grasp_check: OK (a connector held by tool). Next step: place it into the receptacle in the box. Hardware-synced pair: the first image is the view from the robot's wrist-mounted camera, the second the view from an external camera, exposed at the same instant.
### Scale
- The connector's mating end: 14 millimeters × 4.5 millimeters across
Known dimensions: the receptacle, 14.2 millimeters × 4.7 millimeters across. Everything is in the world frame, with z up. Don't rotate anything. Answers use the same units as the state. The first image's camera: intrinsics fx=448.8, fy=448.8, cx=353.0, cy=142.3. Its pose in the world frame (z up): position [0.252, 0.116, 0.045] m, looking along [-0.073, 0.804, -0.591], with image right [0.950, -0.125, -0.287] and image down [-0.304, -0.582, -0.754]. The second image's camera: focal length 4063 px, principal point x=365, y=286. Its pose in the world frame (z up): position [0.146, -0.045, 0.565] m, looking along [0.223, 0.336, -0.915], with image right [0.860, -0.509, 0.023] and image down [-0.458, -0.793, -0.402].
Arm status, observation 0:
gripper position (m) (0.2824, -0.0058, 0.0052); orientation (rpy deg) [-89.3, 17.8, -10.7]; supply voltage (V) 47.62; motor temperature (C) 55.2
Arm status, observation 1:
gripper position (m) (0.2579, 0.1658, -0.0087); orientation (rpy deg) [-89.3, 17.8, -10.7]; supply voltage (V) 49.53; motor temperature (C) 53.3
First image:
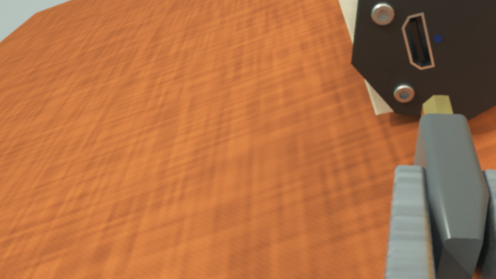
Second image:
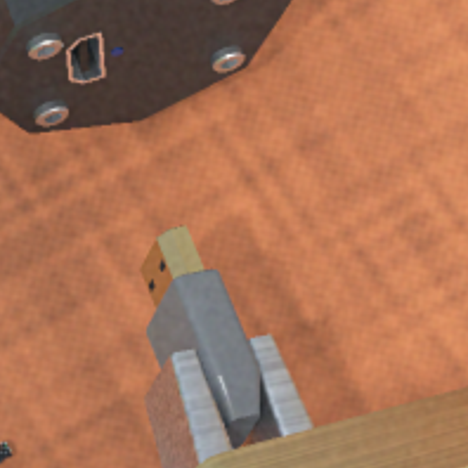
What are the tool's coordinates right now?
(0.2579, 0.1658, -0.0087)
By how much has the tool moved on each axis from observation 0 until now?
(-0.0245, 0.1716, -0.0139)
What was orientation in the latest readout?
[-89.3, 17.8, -10.7]
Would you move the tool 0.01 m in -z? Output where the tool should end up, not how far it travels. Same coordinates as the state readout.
(0.2579, 0.1658, -0.0187)
